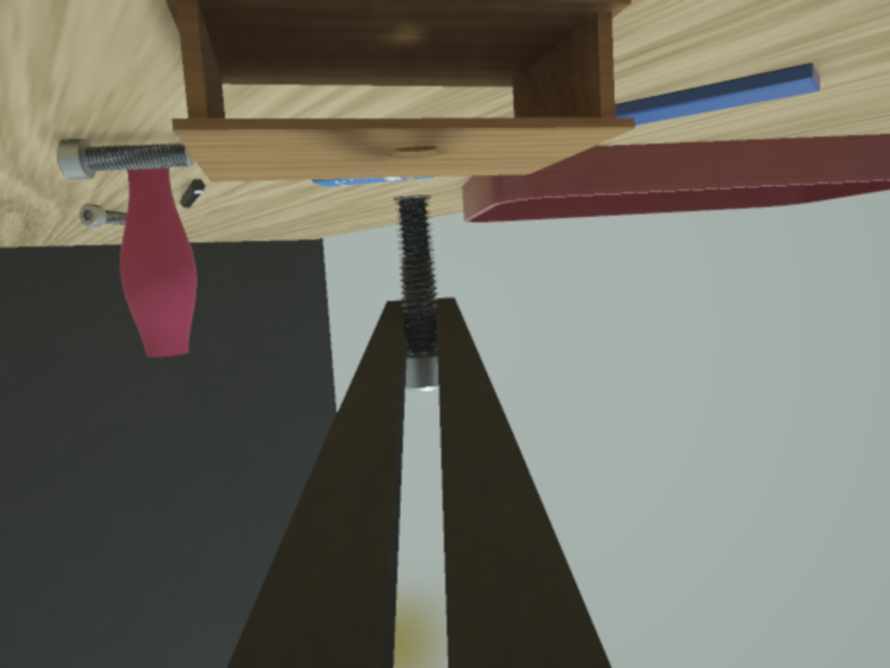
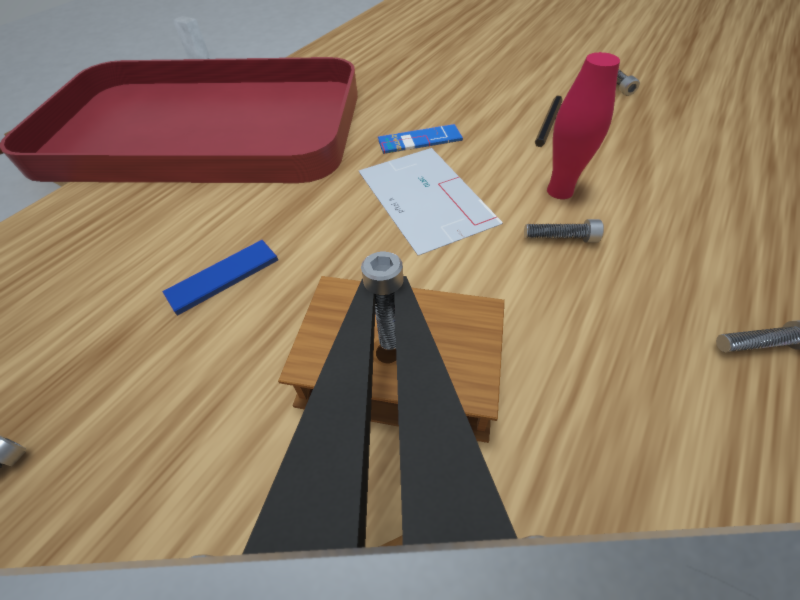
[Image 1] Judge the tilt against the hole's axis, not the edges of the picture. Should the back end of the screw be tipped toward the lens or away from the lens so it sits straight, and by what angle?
Toward the lens, 4°
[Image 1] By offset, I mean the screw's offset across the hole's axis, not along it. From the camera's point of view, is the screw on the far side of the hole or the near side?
The near side
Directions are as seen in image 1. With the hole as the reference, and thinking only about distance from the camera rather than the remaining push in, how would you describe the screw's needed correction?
Further from the camera
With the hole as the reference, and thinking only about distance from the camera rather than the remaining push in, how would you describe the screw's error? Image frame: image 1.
Closer to the camera than the target
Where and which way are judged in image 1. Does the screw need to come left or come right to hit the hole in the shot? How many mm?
Right, 1 mm
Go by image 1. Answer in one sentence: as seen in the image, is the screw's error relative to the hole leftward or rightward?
Its error is leftward.
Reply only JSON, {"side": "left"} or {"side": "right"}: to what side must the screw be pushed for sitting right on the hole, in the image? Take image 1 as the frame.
{"side": "right"}
